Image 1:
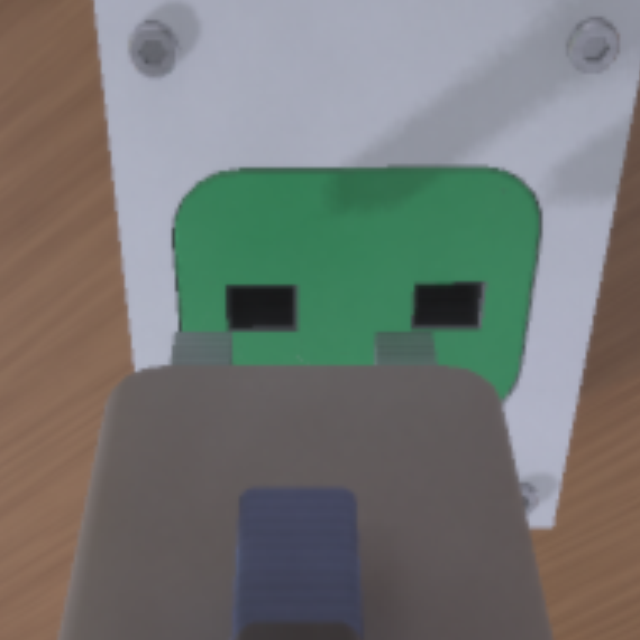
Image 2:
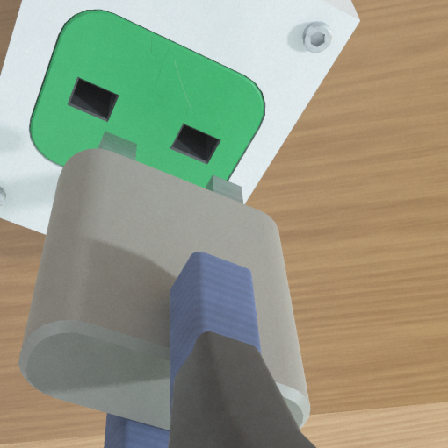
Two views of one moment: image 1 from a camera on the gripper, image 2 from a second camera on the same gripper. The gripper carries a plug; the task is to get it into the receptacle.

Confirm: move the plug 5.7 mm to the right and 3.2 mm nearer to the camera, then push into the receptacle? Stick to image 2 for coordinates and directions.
Not yet. That move goes the wrong way. Shift the plug 5.7 mm to the left and 3.2 mm nearer to the camera. Then slide it straight in.
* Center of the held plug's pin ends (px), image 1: (303, 344)
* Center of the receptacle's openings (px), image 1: (355, 307)
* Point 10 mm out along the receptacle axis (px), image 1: (360, 352)
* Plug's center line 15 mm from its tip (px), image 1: (303, 422)
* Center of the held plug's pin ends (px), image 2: (171, 166)
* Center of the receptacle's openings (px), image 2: (145, 122)
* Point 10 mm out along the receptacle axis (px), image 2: (142, 148)
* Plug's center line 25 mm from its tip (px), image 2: (170, 246)
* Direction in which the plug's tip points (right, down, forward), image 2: [0.00, -0.71, 0.71]
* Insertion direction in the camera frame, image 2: [0.03, -0.70, 0.71]
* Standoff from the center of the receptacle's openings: 10.2 mm
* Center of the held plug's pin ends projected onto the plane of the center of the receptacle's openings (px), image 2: (172, 140)
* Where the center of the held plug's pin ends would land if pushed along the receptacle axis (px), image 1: (300, 299)
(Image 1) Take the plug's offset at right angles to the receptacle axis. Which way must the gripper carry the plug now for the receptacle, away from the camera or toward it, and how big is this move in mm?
Away from the camera, 1.7 mm.
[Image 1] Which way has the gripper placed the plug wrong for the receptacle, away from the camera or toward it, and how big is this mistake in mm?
Toward the camera, 1.7 mm.
